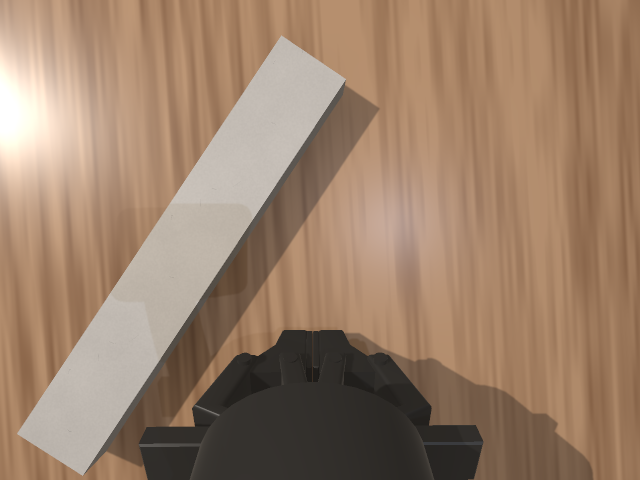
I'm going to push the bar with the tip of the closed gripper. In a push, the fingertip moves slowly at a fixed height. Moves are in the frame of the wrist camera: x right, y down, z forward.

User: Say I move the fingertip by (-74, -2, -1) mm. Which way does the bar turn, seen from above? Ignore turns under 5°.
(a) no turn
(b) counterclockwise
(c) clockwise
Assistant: c
